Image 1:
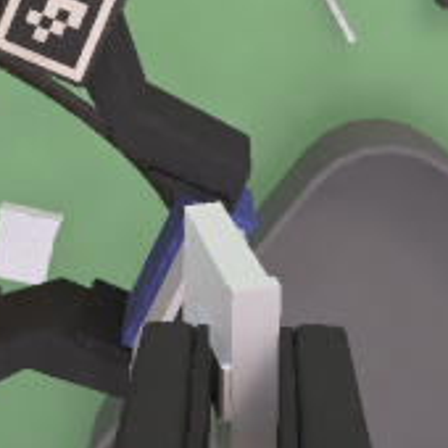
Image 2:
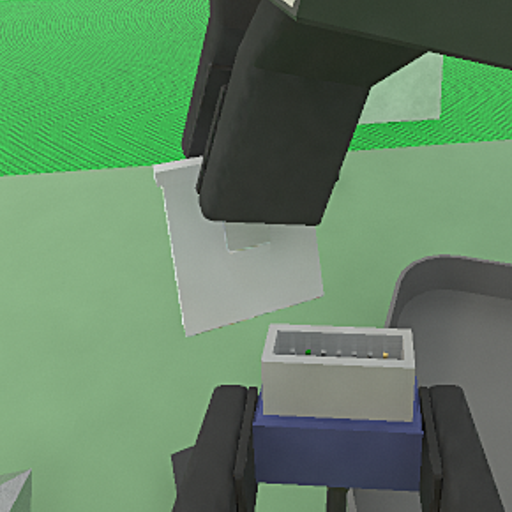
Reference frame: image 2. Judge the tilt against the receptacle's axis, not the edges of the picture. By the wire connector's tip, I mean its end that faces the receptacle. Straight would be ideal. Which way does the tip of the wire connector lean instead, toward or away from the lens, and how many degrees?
Toward the lens, 12.5°
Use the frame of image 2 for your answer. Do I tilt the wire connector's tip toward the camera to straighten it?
No.
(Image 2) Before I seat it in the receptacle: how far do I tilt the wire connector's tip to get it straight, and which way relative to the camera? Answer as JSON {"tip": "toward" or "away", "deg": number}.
{"tip": "away", "deg": 12.5}
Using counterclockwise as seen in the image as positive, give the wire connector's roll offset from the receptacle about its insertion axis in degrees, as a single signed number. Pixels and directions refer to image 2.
25.2
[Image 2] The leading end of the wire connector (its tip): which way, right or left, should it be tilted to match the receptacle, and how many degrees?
Left, 6.1°
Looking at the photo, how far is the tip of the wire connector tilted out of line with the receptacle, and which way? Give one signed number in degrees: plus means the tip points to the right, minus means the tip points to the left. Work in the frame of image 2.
6.1°
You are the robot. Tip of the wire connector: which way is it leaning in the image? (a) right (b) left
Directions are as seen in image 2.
a
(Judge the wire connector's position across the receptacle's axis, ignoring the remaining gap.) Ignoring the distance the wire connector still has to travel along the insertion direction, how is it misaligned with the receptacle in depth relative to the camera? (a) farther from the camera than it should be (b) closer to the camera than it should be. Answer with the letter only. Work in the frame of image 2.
b
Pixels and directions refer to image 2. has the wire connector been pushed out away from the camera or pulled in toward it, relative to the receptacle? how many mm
pulled in toward the camera, 2.6 mm
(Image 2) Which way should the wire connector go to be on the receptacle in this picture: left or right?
right
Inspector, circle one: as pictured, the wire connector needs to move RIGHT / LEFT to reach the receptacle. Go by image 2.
Right
